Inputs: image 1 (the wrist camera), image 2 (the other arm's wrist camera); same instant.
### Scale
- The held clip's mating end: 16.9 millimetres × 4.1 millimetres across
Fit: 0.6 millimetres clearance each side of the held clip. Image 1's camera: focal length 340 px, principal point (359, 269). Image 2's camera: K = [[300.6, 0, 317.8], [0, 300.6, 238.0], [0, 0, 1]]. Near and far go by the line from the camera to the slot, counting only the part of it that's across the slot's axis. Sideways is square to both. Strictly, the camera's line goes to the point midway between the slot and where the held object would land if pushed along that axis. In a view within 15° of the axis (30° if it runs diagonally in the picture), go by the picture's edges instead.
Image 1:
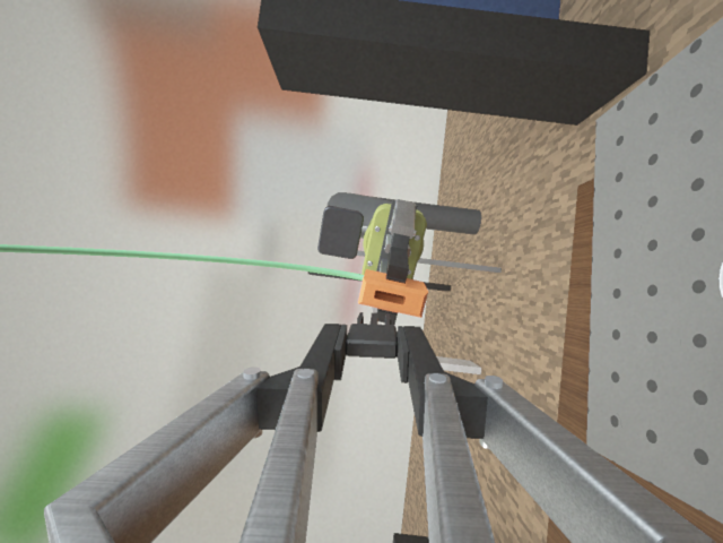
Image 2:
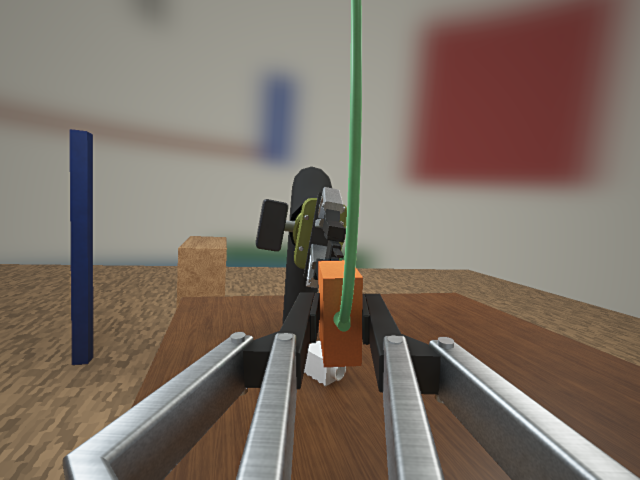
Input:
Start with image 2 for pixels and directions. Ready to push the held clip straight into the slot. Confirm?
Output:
No. Turn the held clip 11° clockwise, as seen from its back end. Shift the held clip 7.7 mm to the left and 4.5 mm away from the viewer. Then push it straight in.
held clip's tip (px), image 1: (374, 316)
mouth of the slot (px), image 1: (389, 297)
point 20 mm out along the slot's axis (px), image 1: (390, 307)
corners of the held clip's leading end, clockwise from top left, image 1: (360, 312), (389, 313), (389, 320), (359, 319)
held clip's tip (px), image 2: (338, 267)
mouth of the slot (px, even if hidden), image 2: (333, 292)
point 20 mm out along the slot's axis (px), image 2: (329, 281)
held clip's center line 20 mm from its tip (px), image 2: (334, 259)
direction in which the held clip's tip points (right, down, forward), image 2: [0.06, 0.16, -0.99]
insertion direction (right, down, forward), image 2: [0.06, 0.16, -0.99]
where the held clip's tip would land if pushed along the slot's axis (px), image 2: (344, 279)
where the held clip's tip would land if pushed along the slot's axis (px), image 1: (375, 303)
